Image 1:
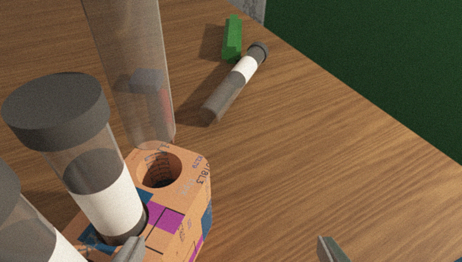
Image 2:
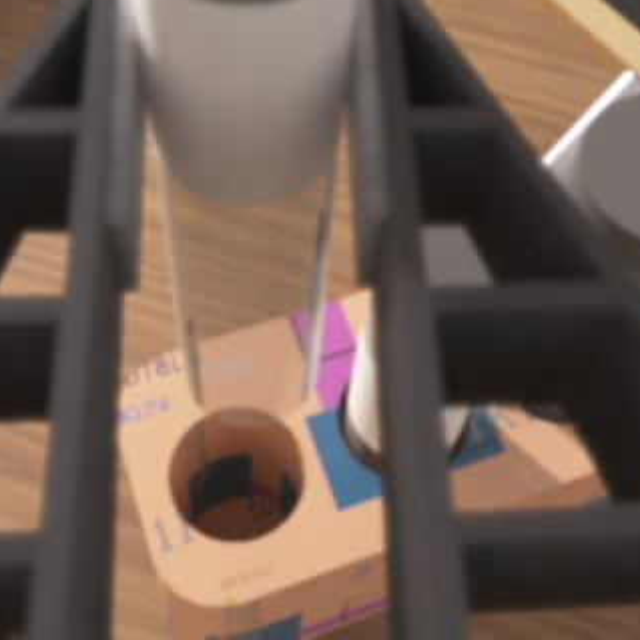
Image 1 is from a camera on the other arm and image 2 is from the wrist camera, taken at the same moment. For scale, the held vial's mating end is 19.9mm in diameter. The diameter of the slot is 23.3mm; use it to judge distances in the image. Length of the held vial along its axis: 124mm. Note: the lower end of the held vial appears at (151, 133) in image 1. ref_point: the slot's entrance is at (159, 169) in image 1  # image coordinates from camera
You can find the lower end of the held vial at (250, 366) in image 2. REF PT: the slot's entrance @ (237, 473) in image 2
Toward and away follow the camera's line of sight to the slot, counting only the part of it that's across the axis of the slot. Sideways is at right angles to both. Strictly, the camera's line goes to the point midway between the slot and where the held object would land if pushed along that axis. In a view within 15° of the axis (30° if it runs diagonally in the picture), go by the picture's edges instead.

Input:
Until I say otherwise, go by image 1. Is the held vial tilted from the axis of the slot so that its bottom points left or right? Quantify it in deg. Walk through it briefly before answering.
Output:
Bottom at (151, 133)
50 mm back along its center line: (123, 13)
If it were straight, that would be at (119, 11)
The difference has a component of 3.4 px right
At about 3.67 px/mm, that's 3.4 / 3.67 = 0.9 mm
Its top leans asin(0.9 / 50) = 1° that way, so its bottom points left
Final answer: left, 1°

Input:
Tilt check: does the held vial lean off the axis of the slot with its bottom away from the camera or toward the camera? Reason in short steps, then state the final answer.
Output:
If it were straight, the held vial would be seen about 46° from end-on
It's seen about 44° from end-on
Its top leans 46 - 44 = 2° toward the camera, so its bottom points away from the camera
Final answer: away

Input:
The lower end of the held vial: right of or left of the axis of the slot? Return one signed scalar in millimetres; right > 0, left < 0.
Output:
+0.8

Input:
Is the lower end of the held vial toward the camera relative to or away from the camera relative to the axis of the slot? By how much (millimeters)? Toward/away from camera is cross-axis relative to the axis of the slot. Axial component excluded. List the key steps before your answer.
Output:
Image 1: bottom at (151, 133), slot at (159, 169)
Image 2: bottom at (250, 366), slot at (237, 473)
Let g be the gap along the axis, d the offset away from image 1's camera, and s the offset to the right in image 1
s ≈ 0.8 mm
In image 1 it looks 15.2 mm out along the axis: 0.62 g + 0.78 d = 15.2
In image 2 it looks 15.2 mm out along the axis: 0.29 g - 0.82 d + 0.49 s = 15.2
Solving: g = 32.7 mm, d = -6.5 mm
Final answer: toward, 6.5 mm
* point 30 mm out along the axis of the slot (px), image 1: (148, 127)
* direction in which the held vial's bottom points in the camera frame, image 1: [-0.05, 0.68, 0.73]
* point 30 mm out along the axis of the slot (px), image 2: (235, 411)
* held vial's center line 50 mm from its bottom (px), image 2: (248, 185)
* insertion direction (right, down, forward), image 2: [-0.09, 0.53, 0.84]
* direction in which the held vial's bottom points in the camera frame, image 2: [-0.09, 0.56, 0.82]
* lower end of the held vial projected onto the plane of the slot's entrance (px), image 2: (251, 437)
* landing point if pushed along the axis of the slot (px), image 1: (163, 178)
